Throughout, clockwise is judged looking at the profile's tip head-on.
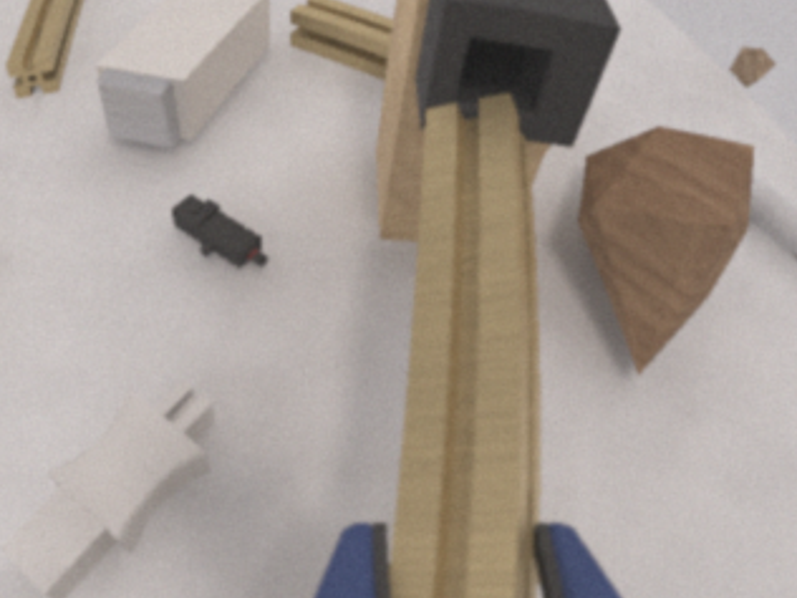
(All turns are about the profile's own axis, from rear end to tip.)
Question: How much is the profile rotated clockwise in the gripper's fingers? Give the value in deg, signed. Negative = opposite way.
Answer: 25.2

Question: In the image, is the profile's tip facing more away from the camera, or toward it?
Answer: Away

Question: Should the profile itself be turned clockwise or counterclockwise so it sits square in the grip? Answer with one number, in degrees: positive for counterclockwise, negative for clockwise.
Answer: 25.2
